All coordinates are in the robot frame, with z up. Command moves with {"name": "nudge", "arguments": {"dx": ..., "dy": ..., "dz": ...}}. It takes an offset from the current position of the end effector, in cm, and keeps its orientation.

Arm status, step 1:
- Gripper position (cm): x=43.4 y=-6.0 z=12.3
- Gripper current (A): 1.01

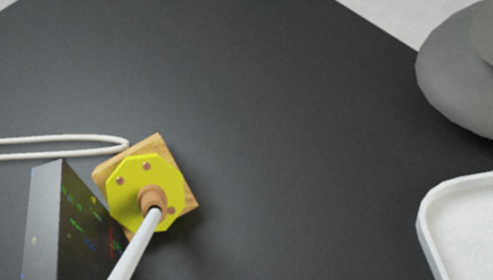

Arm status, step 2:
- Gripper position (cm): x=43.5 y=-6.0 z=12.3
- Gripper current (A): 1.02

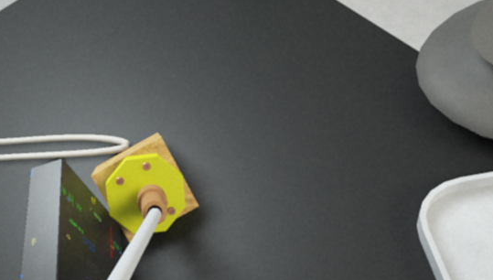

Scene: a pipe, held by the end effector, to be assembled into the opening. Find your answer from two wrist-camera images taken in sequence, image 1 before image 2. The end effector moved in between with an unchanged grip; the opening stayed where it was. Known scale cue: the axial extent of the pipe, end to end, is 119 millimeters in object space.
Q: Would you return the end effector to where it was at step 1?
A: {"name": "nudge", "arguments": {"dx": -0.1, "dy": 0.0, "dz": 0.0}}
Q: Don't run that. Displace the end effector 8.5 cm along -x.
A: {"name": "nudge", "arguments": {"dx": -8.5, "dy": 0.0, "dz": 0.0}}
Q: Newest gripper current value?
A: 1.02 A
